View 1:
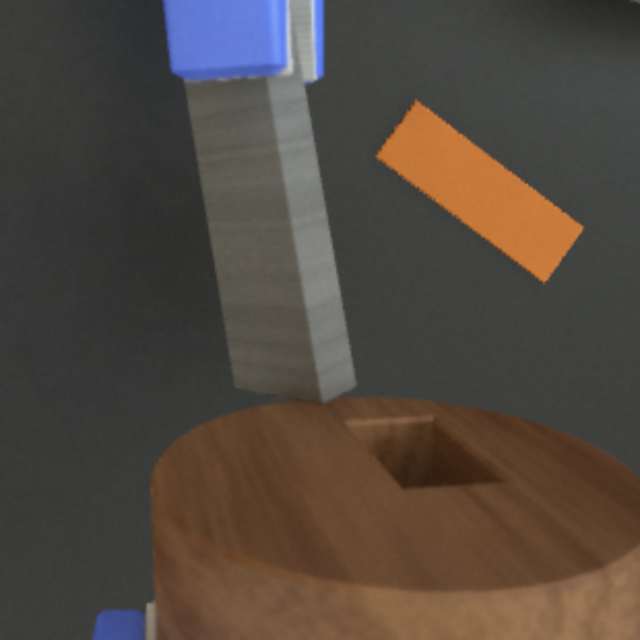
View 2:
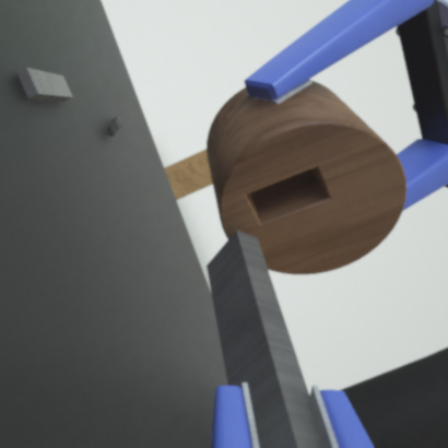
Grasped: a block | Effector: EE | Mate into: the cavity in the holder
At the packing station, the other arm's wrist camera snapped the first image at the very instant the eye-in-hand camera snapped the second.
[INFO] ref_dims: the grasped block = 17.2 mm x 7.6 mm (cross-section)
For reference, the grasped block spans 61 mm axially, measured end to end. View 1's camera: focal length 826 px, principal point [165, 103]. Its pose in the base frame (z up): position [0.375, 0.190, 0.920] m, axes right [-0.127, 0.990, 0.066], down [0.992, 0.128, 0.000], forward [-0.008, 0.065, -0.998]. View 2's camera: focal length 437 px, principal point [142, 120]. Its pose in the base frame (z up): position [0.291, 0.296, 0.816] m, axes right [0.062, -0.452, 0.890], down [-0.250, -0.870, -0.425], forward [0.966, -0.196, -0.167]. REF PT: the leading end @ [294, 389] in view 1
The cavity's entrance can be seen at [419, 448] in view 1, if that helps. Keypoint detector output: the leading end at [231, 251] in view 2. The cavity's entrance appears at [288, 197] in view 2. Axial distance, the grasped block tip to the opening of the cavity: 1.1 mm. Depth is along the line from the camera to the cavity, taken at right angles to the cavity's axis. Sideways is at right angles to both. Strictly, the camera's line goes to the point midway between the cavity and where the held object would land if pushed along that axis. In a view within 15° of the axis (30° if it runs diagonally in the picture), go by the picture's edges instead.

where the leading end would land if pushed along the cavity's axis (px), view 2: [230, 248]
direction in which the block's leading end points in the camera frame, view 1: [0.16, 0.99, -0.05]
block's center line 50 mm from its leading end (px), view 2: [276, 432]
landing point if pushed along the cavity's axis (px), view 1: [294, 397]
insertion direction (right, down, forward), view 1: [0.03, 1.00, -0.05]
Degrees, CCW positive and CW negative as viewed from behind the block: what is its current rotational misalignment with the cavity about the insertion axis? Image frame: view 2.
35°
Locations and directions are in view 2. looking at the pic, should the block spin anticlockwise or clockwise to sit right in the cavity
clockwise
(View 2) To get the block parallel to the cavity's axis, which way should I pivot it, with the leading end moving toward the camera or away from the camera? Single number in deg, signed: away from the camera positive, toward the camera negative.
7
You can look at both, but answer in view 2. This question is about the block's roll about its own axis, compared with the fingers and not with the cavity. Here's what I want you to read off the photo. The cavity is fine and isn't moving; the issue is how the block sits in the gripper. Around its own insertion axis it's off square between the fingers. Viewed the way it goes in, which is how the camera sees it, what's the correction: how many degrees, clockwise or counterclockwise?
27 degrees counterclockwise
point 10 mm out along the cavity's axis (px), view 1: [415, 364]
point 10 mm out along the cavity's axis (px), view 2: [297, 218]
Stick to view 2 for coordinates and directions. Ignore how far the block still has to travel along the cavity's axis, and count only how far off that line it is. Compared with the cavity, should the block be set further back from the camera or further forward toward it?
Further forward
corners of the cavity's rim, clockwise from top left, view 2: [246, 195], [317, 167], [329, 198], [261, 224]
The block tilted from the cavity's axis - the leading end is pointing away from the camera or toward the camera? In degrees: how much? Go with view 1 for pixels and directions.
away, 2 degrees
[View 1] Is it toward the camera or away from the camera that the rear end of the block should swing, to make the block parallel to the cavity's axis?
away
